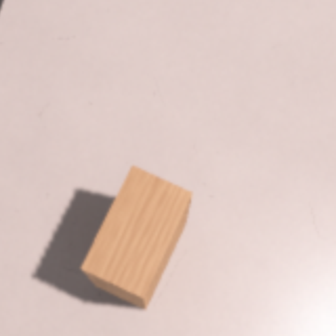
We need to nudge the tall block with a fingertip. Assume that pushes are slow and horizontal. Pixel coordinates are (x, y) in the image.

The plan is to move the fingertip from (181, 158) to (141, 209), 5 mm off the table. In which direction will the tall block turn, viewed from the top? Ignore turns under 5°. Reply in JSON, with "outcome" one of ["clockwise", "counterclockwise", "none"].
{"outcome": "counterclockwise"}
